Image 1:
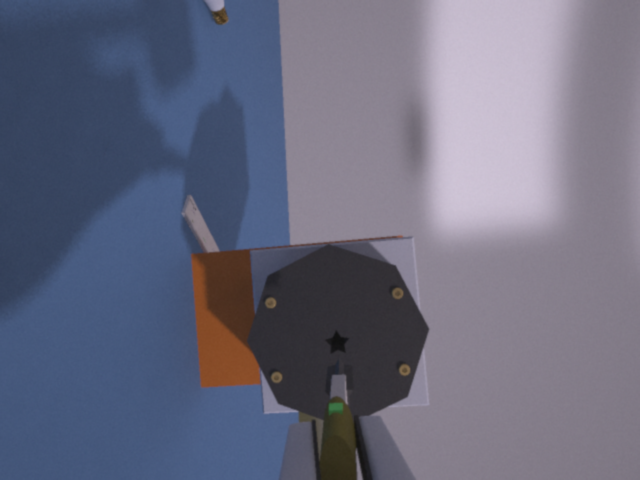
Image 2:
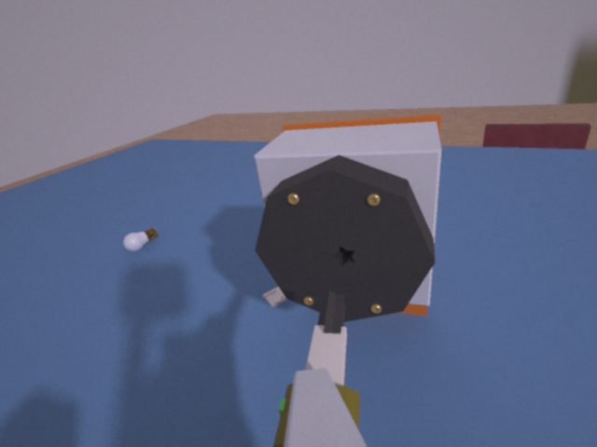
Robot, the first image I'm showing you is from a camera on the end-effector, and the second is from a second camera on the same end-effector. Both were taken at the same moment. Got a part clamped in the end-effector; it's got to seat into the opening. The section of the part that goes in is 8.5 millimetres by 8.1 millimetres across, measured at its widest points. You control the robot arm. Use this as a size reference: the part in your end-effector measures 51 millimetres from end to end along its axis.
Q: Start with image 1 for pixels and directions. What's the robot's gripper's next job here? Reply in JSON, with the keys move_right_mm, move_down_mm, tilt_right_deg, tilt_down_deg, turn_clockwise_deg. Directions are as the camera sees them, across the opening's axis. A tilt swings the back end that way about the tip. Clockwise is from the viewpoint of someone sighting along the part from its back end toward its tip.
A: {"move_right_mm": -1.7, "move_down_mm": -1.6, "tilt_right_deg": -1, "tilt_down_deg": -6, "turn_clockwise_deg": -1}
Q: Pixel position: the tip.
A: [340, 369]
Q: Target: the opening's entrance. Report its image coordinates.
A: [337, 342]
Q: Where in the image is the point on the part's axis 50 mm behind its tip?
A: [338, 477]
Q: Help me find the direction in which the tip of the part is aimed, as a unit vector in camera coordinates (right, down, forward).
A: [0.07, -0.09, 0.99]
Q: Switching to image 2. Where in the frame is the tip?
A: [334, 299]
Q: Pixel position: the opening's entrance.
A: [344, 256]
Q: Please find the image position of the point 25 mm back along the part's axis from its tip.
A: [326, 358]
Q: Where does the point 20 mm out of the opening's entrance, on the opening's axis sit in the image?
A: [335, 286]
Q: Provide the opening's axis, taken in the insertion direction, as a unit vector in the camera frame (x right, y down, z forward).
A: [0.30, -0.49, 0.82]
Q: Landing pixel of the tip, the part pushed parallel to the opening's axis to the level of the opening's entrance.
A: [348, 253]
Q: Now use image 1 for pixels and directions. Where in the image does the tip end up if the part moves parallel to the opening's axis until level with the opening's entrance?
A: [341, 346]
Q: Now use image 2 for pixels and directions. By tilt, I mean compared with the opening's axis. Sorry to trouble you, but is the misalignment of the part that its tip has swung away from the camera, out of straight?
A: Yes
